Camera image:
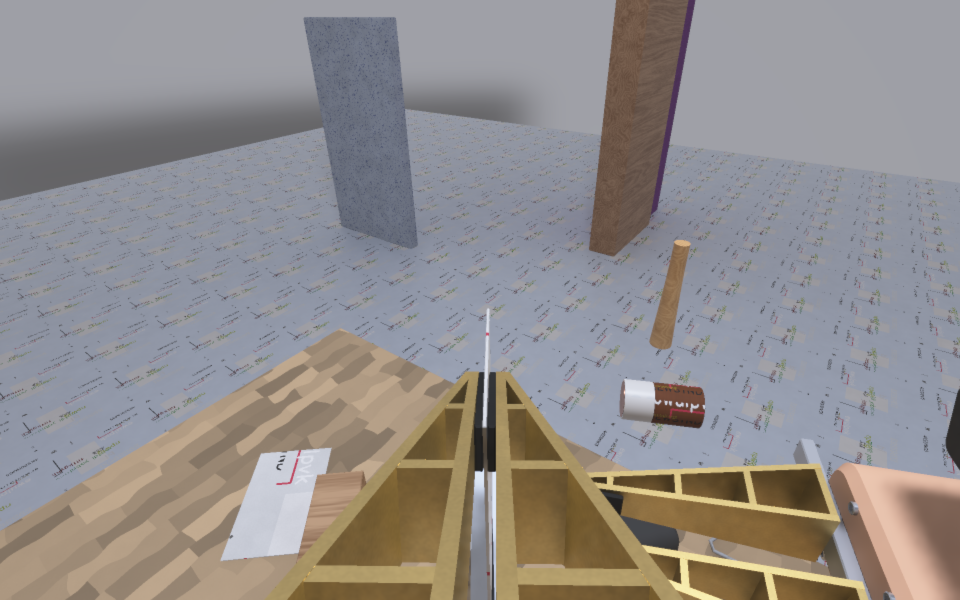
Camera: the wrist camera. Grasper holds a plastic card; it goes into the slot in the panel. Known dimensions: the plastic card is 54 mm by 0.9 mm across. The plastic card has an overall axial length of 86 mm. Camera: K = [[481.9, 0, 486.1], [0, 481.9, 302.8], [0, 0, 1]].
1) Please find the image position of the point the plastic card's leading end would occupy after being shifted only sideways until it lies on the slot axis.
[490, 553]
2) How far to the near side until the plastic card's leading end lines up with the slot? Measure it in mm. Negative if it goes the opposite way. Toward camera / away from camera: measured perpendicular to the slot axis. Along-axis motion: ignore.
0.5
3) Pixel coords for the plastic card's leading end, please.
[490, 552]
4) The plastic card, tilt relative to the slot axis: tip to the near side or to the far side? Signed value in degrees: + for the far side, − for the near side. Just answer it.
-2.8
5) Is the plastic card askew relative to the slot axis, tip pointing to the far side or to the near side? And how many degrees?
2.8° to the near side
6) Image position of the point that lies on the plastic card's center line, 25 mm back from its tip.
[489, 505]
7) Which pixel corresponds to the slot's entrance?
[490, 560]
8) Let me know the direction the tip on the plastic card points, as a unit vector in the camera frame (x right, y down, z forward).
[0.02, 0.87, 0.49]
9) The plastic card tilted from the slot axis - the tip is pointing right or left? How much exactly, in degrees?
0.2° right
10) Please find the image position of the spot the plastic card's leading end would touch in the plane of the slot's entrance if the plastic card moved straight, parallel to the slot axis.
[490, 559]
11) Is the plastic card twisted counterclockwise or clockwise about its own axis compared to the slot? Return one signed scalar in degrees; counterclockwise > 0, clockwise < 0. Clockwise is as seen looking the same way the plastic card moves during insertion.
-1.5
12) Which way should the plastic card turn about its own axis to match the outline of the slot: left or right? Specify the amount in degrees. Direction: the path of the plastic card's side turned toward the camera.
1.5° right
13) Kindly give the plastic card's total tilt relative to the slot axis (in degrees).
2.8
